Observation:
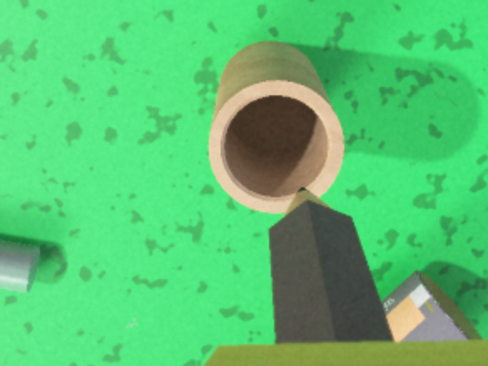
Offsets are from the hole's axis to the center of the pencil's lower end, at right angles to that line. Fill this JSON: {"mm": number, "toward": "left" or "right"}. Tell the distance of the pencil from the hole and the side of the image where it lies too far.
{"mm": 3, "toward": "right"}

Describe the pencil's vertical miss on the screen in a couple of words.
Too far down

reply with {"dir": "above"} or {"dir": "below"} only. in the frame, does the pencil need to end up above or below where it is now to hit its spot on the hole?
{"dir": "above"}

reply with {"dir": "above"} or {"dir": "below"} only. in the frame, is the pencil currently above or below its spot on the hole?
{"dir": "below"}
